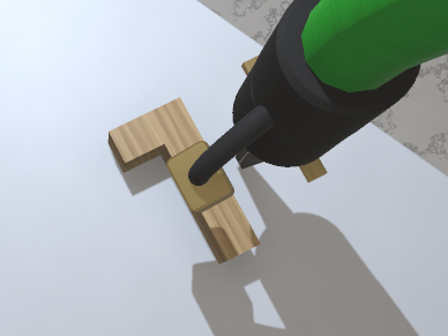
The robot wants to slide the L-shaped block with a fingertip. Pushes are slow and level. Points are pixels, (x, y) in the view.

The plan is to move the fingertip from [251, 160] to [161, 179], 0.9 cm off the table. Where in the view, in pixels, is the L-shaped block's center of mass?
[186, 173]

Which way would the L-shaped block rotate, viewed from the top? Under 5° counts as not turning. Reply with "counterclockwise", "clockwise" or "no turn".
no turn
